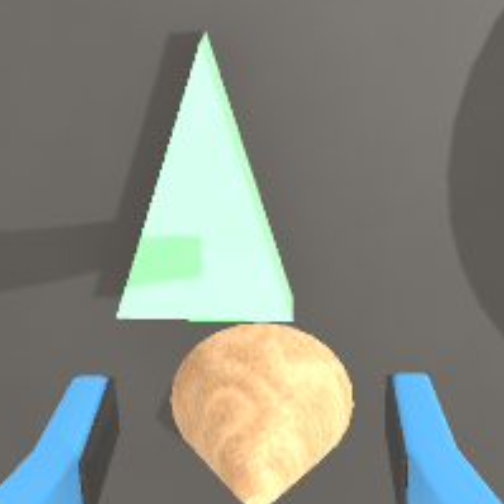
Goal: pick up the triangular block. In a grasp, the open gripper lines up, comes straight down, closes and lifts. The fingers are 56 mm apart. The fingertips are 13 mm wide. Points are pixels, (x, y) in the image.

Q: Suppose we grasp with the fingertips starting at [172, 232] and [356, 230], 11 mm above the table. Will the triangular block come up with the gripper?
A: No
